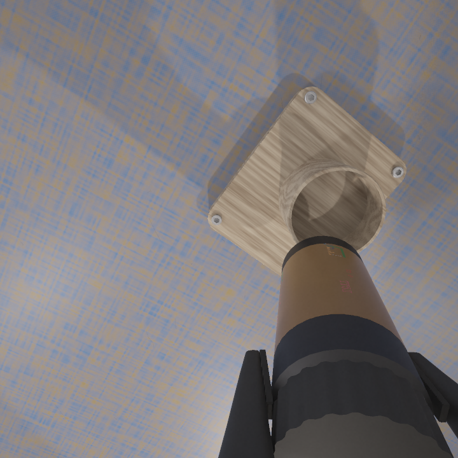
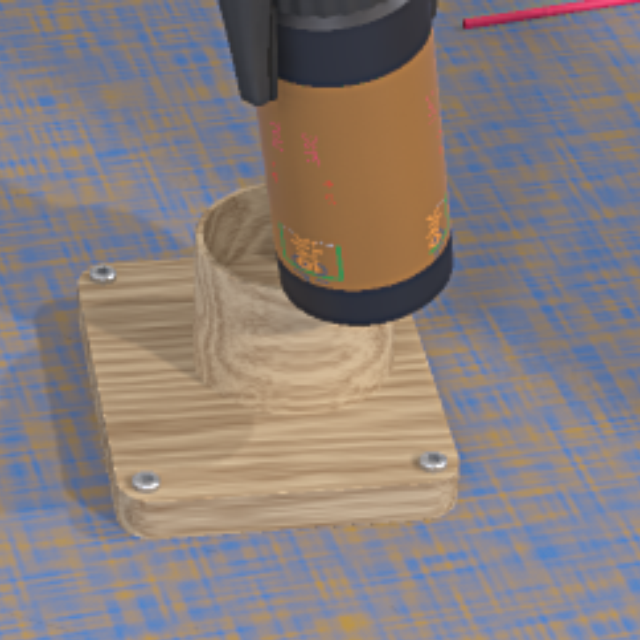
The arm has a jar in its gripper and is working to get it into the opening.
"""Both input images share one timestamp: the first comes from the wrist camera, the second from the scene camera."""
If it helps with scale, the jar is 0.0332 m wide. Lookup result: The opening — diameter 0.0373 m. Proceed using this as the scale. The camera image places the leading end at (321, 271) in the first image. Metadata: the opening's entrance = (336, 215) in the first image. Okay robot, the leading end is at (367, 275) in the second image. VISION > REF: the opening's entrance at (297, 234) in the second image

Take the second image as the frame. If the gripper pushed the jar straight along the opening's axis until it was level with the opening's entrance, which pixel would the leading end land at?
(366, 293)

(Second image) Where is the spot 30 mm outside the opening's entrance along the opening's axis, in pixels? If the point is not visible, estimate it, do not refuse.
(303, 100)

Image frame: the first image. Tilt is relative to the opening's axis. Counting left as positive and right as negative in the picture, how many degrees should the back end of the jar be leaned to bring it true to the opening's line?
-11°

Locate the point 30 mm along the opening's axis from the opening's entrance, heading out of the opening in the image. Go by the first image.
(366, 242)

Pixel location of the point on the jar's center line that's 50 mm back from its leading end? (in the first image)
(335, 350)

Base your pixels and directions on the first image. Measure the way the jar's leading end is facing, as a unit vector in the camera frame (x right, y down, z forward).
[0.20, -0.31, 0.93]

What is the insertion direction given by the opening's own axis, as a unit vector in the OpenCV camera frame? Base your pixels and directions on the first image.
[0.01, -0.33, 0.94]

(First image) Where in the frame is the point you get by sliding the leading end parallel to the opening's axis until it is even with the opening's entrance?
(318, 266)

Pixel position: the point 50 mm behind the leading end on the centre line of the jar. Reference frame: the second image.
(343, 63)

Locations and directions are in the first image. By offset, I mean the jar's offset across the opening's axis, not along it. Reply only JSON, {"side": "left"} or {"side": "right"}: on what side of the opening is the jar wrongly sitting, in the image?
{"side": "left"}

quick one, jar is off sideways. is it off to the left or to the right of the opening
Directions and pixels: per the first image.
to the left

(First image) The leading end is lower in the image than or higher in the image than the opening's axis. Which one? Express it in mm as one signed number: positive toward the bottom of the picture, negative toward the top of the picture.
23
